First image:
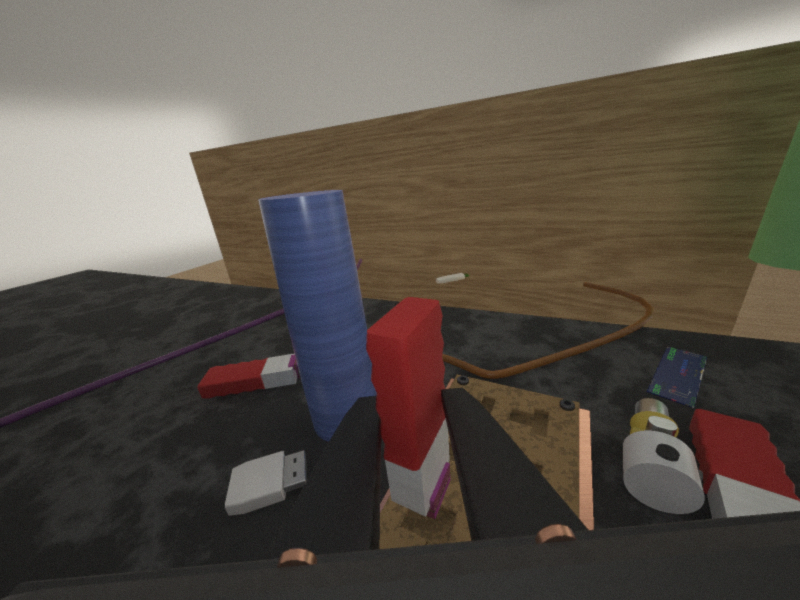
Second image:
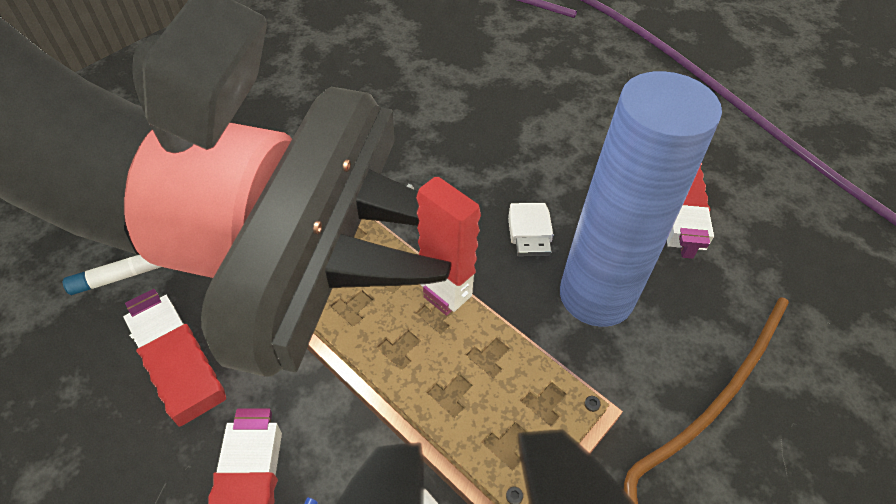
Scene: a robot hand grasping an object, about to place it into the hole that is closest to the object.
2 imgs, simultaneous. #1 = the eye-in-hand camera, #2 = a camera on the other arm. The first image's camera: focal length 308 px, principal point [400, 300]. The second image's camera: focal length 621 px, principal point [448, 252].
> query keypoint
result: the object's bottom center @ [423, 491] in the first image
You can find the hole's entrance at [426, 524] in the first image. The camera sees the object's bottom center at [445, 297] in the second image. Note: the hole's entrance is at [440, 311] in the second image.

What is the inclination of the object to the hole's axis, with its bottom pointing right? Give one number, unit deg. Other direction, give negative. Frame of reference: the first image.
0
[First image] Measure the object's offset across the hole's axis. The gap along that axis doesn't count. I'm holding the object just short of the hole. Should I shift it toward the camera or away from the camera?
I should shift it toward the camera.
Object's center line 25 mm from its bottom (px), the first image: [417, 437]
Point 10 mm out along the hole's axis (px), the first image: [424, 505]
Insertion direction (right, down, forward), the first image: [0.09, 0.92, 0.39]
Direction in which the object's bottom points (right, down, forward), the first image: [0.10, 0.92, 0.39]
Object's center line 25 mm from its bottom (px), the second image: [446, 265]
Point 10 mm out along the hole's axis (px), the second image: [440, 300]
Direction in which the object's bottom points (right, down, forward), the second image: [-0.02, 0.61, 0.79]
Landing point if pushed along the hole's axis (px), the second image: [445, 312]
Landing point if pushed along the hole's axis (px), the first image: [425, 516]
